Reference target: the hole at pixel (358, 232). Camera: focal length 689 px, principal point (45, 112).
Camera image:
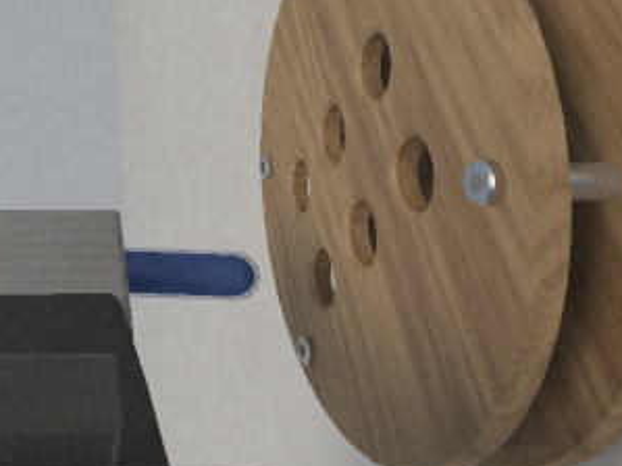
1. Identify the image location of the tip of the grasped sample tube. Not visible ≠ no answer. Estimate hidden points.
(258, 276)
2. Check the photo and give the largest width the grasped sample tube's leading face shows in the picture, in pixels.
22 px
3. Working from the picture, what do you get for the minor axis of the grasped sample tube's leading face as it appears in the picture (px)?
6 px
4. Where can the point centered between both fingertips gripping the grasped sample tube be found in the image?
(46, 258)
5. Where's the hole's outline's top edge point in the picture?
(355, 200)
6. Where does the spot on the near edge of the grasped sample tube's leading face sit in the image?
(261, 276)
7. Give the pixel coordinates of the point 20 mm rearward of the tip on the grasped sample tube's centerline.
(142, 272)
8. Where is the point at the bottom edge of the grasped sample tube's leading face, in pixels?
(258, 287)
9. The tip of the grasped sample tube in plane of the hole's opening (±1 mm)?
No
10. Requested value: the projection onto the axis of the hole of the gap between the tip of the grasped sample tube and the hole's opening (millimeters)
20.6 mm
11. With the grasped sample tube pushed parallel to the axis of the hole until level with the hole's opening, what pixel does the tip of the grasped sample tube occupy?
(378, 275)
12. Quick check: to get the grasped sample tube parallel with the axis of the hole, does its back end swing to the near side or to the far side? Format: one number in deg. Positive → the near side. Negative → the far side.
2
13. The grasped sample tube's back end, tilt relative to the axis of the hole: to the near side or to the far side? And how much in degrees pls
Far side, 2 degrees
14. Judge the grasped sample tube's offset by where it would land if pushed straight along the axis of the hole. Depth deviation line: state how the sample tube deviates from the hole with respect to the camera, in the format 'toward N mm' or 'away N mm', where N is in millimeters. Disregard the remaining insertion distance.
toward 5.8 mm
